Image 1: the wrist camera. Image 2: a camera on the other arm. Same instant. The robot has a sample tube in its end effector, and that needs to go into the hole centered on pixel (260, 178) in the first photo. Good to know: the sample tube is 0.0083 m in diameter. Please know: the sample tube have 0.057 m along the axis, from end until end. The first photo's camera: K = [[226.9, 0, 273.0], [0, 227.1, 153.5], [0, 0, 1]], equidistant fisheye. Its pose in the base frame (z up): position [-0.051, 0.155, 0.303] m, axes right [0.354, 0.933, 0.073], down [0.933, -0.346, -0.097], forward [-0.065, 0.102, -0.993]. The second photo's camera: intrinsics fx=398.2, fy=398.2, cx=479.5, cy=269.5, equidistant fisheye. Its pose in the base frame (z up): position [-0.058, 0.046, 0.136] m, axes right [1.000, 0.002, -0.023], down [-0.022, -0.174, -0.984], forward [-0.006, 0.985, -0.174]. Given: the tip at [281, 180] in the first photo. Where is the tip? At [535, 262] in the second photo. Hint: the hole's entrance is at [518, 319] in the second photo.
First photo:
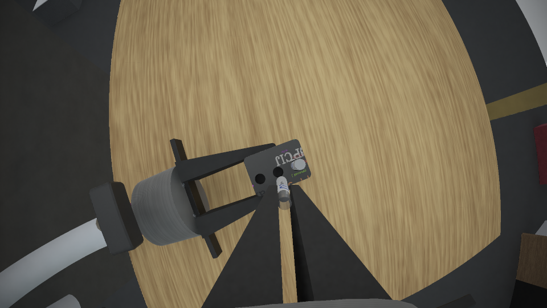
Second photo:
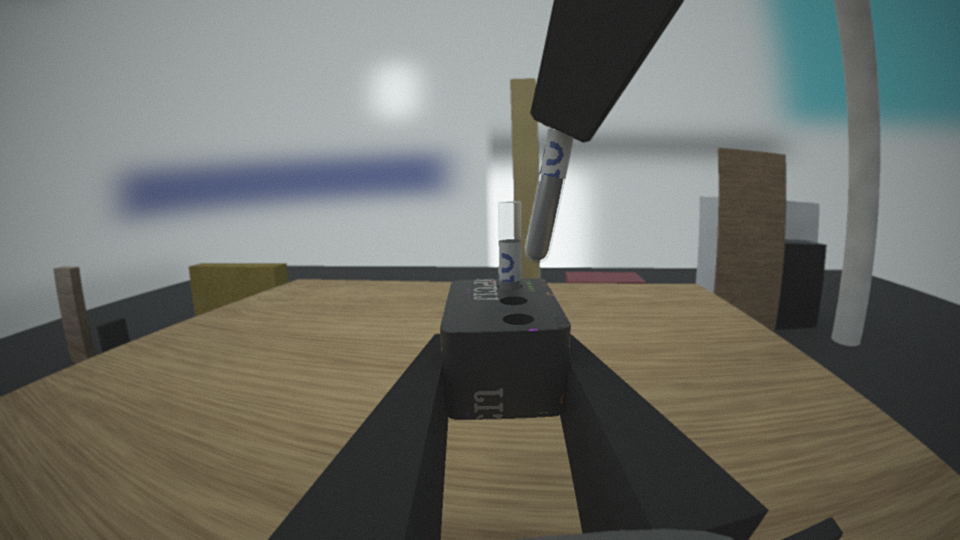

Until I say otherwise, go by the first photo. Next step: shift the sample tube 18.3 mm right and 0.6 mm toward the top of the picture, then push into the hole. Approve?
Not yet. That move goes the wrong way. Tilt the sample tube's tail end 12° toward the top of the picture, pivoting on its tip. Move the sample tube 18.3 mm left and 0.6 mm toward the top of the picture. Then slide it straight in.

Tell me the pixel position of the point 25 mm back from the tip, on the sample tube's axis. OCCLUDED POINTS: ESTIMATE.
[282, 188]

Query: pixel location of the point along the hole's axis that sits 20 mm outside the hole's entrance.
[258, 179]

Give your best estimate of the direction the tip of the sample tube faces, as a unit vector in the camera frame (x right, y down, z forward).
[0.00, -0.13, 0.99]

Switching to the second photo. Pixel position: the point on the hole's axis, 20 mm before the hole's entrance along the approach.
[518, 251]

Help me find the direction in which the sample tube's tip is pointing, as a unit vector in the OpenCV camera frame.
[-0.16, 0.94, 0.31]

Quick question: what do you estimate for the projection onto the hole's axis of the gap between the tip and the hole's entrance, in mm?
12.9

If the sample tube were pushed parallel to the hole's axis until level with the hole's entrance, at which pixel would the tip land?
[534, 300]

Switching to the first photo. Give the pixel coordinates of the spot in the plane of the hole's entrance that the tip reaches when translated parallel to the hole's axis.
[280, 179]

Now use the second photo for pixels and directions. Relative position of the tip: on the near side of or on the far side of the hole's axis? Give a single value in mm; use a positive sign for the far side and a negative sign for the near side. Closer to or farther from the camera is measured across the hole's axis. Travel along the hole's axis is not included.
17.6

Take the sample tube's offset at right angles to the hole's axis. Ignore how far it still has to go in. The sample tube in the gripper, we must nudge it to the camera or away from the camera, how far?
To the camera, 17.6 mm.
